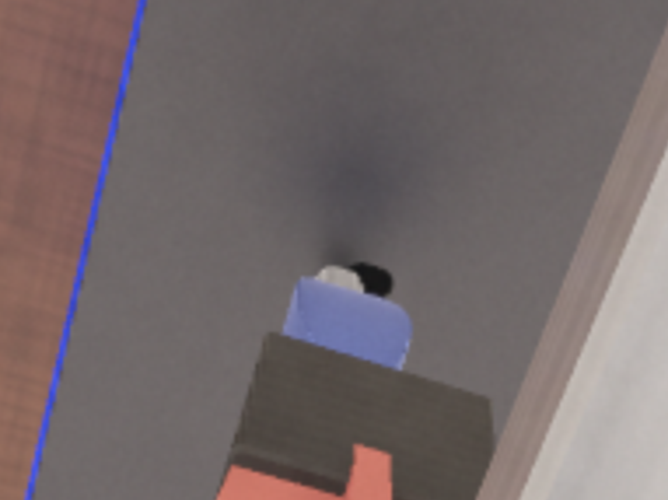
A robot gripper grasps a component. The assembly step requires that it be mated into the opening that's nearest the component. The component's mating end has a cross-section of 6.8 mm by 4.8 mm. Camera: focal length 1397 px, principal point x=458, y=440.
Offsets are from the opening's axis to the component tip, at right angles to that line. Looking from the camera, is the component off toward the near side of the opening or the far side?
Near side
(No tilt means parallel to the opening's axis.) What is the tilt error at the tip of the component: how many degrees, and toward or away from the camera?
8° away from the camera
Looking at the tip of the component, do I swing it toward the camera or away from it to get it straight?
Toward
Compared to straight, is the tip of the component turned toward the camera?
No
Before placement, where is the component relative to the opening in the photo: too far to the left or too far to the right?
It's too far to the left.
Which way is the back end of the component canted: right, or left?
It's canted right.
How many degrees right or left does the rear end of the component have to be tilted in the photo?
3° left.
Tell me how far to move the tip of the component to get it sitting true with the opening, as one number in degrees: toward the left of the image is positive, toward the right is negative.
-3°
